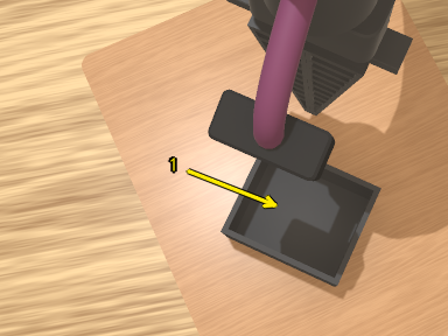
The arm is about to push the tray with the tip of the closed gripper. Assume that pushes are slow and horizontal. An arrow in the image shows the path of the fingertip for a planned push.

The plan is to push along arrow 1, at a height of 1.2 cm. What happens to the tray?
It slides along with almost no turn.
